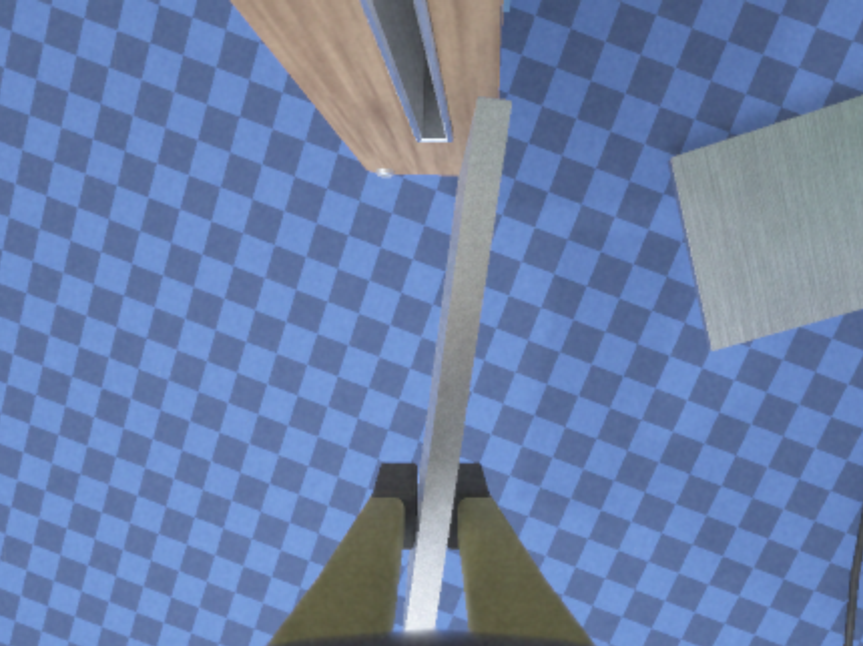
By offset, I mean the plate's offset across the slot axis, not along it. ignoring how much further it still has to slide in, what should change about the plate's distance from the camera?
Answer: make it closer
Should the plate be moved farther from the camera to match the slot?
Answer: No
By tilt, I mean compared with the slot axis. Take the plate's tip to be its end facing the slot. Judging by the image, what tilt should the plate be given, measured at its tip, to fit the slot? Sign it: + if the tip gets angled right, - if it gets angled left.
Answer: -6°
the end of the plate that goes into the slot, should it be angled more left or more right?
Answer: left
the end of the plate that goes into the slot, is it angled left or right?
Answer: right
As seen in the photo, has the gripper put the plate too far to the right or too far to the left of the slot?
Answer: It has put it too far to the right.
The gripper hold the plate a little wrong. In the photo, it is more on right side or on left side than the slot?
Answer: Right side
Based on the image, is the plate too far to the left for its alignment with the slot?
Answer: No
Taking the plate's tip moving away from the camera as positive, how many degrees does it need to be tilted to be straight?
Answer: 2°
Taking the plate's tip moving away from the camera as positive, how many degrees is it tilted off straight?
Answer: -2°
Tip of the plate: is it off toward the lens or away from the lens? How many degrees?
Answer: Toward the lens, 2°
